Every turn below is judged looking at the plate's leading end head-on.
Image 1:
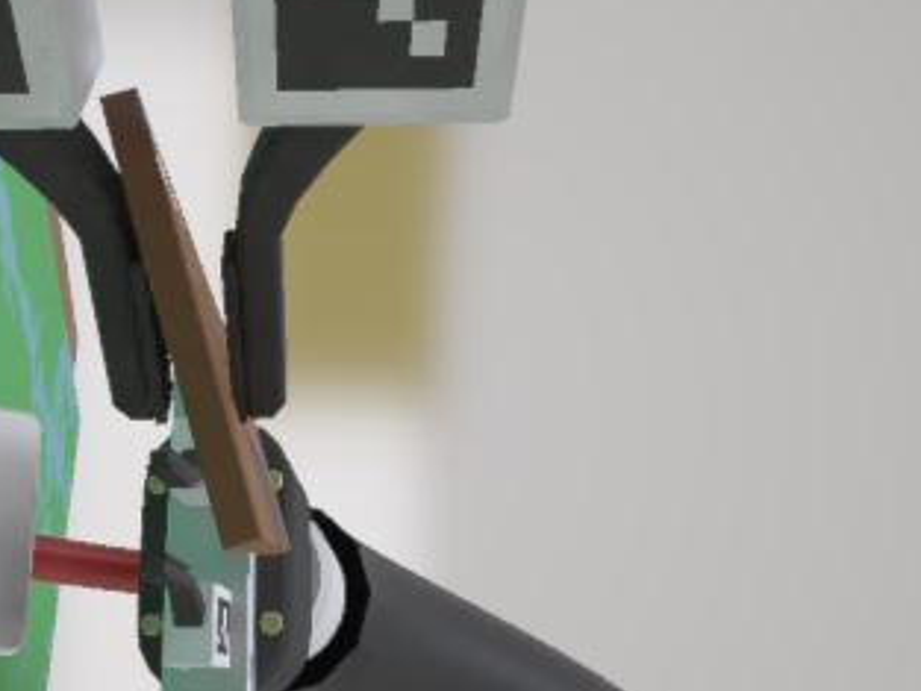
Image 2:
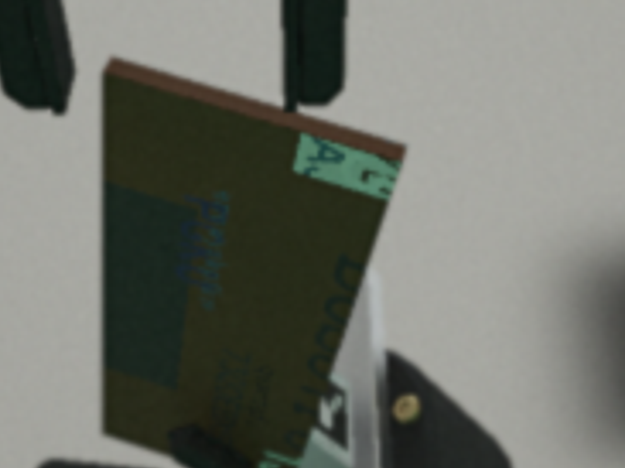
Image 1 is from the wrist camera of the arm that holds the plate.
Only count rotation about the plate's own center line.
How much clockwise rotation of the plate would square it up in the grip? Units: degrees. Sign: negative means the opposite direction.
-16
